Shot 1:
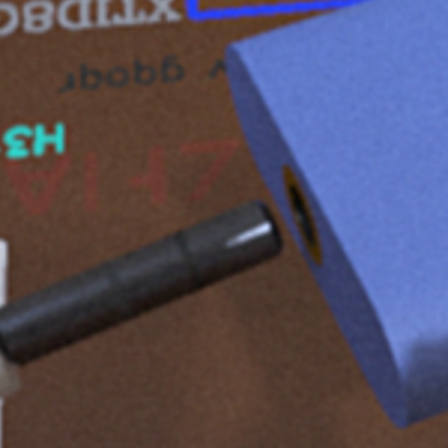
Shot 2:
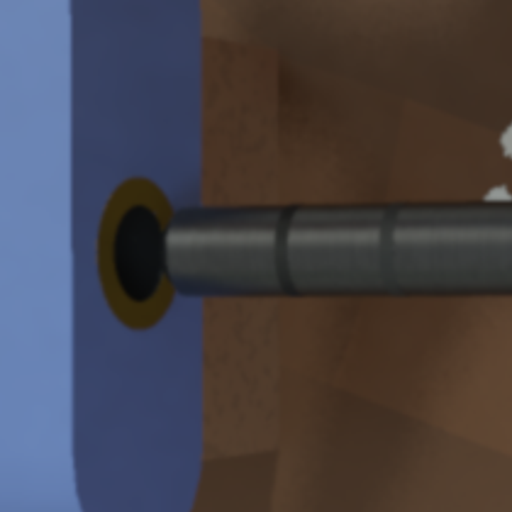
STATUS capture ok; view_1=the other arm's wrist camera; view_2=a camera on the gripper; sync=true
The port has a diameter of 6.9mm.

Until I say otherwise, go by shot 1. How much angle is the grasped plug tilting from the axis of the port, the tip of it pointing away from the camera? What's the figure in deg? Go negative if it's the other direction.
-5
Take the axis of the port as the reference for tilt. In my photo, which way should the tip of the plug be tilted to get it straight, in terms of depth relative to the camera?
Away from the camera
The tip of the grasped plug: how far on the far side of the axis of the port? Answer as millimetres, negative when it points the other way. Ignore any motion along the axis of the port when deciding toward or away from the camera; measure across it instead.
-0.2
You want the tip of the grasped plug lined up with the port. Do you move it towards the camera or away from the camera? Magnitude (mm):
away, 0.2 mm
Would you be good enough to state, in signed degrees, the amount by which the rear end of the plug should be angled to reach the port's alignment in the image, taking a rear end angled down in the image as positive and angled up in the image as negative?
-4°
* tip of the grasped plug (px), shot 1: [275, 224]
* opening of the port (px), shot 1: [302, 215]
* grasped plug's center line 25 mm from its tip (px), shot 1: [45, 322]
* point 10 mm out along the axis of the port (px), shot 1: [210, 247]
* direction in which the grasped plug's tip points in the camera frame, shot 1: [0.91, -0.41, 0.11]
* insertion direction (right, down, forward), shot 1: [0.91, -0.36, 0.20]
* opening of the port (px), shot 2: [139, 253]
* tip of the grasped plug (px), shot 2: [174, 252]
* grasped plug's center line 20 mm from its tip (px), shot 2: [445, 248]
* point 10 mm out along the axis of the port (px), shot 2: [262, 251]
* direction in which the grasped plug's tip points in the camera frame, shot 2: [-0.91, 0.00, 0.42]
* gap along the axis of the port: 3.0 mm
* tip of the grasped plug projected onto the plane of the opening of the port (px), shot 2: [138, 252]
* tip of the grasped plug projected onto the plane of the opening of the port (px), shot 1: [302, 214]
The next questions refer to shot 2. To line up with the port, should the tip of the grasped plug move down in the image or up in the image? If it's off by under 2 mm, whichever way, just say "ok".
ok
